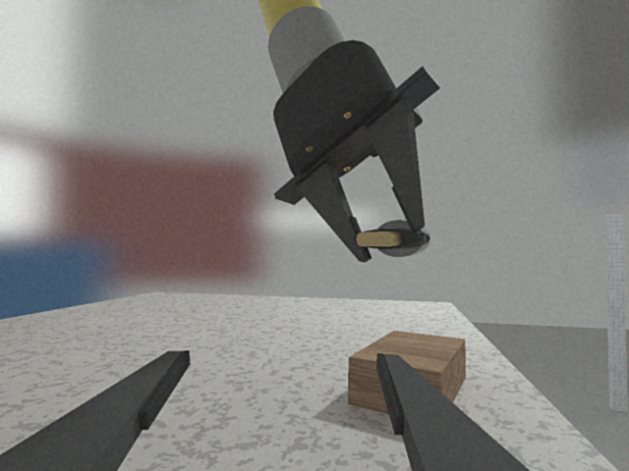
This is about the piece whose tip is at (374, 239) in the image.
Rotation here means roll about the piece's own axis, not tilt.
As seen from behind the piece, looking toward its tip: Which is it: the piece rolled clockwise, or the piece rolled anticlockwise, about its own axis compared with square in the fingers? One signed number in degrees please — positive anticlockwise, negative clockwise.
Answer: 29
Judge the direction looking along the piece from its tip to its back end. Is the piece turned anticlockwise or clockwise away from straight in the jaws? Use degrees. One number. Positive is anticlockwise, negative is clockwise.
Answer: -29
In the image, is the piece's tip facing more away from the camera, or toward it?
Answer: Toward
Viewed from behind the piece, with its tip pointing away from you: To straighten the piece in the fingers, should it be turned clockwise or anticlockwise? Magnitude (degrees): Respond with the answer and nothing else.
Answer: 29° clockwise
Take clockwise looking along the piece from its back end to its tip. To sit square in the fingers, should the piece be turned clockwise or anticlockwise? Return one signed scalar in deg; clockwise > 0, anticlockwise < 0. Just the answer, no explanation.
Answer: 29
